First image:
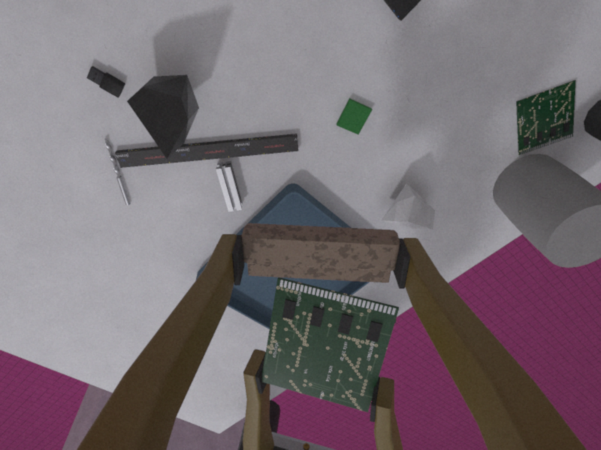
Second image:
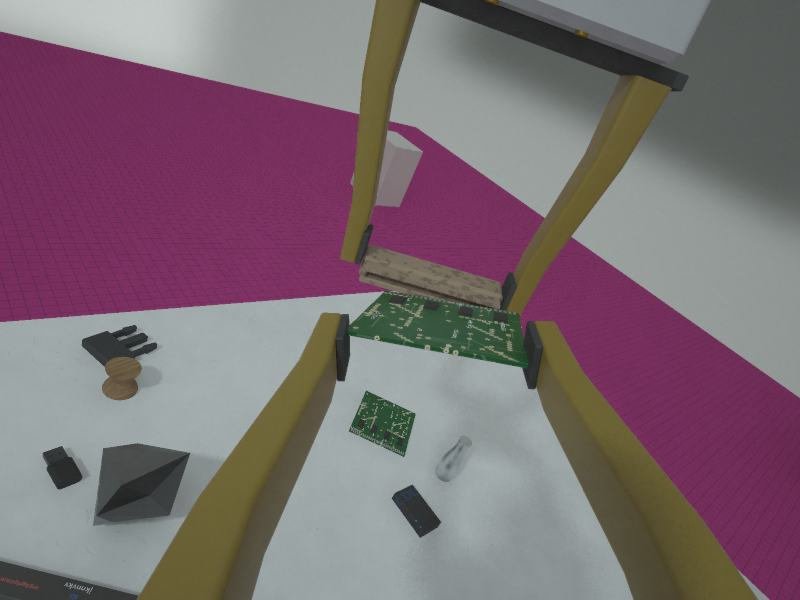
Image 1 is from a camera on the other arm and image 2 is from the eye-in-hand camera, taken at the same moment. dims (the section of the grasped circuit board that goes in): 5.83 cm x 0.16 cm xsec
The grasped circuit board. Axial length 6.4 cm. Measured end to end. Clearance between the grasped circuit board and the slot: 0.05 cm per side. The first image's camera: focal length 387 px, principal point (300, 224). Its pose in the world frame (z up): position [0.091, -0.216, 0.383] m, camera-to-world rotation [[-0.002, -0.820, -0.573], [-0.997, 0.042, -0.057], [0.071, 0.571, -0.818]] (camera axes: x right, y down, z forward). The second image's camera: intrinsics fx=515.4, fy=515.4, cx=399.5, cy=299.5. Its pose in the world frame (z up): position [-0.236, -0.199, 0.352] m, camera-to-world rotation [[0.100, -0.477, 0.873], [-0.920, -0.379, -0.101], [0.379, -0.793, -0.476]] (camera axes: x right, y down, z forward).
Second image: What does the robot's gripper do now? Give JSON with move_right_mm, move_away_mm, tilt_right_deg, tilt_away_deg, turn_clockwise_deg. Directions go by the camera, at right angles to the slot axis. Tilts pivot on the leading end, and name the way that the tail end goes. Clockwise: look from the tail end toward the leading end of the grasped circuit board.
{"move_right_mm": -9.7, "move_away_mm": 0.4, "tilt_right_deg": 5, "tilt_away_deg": 14, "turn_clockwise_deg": 9}
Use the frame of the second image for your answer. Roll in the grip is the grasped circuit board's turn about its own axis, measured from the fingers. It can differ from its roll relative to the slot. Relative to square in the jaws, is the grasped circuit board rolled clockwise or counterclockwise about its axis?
Clockwise
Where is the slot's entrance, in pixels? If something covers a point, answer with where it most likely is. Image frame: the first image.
(318, 273)
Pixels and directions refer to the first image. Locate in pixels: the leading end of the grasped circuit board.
(337, 292)
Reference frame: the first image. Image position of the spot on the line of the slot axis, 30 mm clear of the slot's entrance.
(315, 318)
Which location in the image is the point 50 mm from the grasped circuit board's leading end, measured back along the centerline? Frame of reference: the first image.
(318, 374)
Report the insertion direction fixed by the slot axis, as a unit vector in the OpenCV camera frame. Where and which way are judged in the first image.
[0.01, -0.83, -0.56]
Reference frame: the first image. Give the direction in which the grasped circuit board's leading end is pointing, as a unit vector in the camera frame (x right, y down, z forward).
[0.16, -0.92, -0.36]
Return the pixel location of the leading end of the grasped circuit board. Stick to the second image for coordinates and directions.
(450, 303)
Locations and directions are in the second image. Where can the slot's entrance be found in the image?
(429, 293)
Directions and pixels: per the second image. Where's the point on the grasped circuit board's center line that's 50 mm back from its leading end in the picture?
(438, 335)
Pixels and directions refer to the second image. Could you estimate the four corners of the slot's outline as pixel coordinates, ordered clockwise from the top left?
(366, 272), (493, 309), (491, 314), (365, 277)
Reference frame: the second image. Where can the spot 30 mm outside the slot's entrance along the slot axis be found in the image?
(425, 326)
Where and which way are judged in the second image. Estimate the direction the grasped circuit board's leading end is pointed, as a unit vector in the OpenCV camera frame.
[0.18, -0.22, 0.96]
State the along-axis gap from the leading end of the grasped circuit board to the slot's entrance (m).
0.009 m
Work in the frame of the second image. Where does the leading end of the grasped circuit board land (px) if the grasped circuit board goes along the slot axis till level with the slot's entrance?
(451, 294)
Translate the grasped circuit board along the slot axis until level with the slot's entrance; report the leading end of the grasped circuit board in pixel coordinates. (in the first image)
(338, 278)
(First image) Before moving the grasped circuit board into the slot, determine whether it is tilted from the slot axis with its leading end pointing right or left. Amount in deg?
Right, 7°
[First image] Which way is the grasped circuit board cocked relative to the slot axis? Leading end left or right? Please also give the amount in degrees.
Right, 7°
